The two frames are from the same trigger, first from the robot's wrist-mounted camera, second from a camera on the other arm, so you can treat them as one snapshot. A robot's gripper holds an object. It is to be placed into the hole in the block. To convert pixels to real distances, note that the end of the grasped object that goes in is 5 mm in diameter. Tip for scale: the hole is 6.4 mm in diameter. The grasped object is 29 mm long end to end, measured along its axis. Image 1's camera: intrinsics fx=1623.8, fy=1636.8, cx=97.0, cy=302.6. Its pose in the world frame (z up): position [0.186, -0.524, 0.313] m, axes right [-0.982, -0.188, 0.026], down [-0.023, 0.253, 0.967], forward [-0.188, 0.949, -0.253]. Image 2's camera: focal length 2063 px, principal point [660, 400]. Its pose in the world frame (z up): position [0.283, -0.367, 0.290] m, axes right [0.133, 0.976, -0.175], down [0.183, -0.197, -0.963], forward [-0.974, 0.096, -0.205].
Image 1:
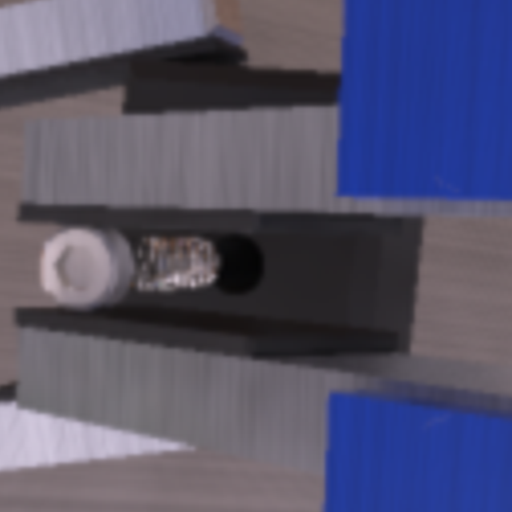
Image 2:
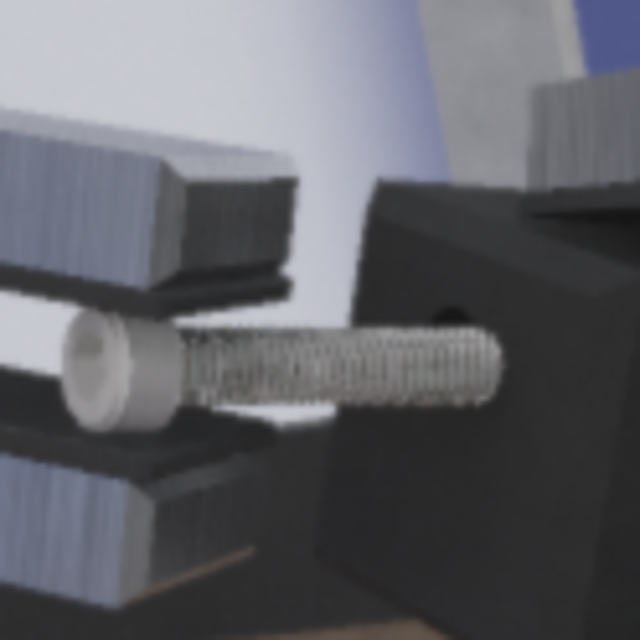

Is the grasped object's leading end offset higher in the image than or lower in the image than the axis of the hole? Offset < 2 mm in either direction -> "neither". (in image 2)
neither

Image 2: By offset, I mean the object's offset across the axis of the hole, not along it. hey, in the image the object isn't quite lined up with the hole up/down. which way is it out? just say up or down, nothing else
down
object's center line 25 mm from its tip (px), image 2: [153, 366]

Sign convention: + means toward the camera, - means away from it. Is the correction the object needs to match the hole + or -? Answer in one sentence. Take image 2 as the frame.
The correction is -.
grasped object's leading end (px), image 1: [196, 262]
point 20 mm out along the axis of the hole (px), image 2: [200, 351]
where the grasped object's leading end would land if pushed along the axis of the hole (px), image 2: [488, 365]
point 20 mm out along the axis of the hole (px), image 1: [161, 268]
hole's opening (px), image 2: [451, 352]
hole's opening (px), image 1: [235, 264]
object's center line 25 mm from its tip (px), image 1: [96, 266]
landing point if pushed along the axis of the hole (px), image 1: [199, 262]
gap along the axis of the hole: 1 mm
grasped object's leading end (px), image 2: [480, 365]
